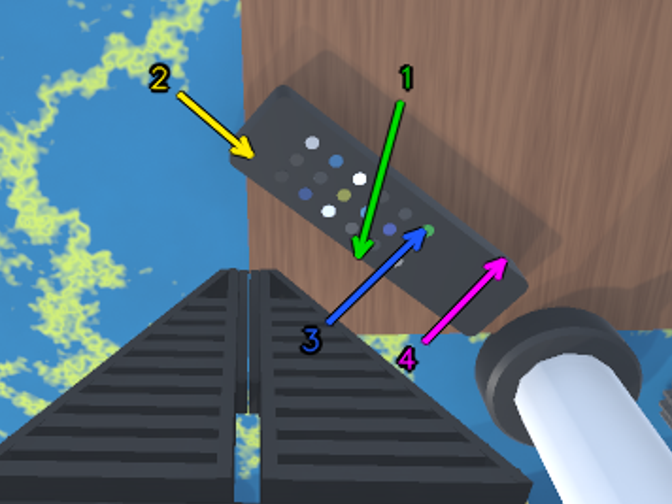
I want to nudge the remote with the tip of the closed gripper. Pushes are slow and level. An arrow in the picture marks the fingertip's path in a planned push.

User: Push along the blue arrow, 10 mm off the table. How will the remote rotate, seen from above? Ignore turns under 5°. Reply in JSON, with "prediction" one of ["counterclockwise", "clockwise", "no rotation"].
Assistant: {"prediction": "counterclockwise"}
